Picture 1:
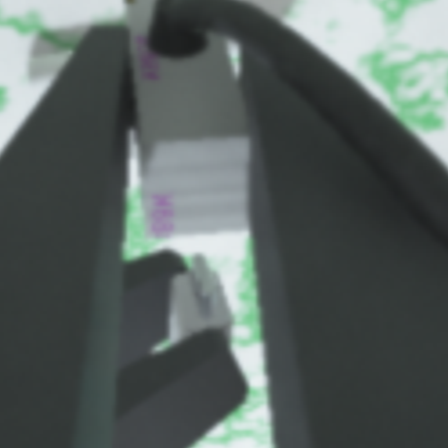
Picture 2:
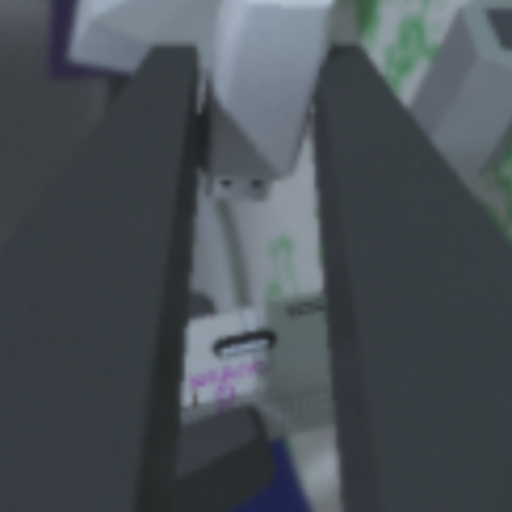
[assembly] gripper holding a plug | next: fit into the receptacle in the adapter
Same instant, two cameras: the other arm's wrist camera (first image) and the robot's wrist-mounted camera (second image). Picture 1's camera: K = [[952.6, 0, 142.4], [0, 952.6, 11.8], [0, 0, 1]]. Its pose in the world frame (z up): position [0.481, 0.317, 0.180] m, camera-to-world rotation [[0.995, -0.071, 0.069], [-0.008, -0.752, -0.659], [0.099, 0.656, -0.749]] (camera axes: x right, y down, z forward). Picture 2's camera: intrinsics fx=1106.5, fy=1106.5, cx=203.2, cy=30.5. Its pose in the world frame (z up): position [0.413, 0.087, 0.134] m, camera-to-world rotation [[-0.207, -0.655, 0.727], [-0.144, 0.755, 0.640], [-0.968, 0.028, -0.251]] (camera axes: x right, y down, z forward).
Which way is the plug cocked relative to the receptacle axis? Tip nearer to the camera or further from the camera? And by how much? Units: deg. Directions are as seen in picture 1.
10 deg nearer

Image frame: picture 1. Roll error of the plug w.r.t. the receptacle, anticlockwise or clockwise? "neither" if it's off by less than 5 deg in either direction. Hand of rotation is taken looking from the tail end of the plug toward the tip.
Clockwise
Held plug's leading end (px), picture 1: (204, 273)
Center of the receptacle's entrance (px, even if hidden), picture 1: (178, 137)
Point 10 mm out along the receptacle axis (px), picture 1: (178, 191)
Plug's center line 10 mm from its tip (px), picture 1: (201, 309)
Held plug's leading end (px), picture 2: (236, 193)
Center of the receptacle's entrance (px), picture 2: (244, 343)
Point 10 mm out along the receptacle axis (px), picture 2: (243, 301)
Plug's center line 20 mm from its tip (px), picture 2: (262, 74)
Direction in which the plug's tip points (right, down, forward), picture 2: [-0.13, 0.75, 0.65]
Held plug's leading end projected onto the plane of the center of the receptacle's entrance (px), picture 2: (239, 318)
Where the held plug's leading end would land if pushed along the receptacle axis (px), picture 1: (205, 134)
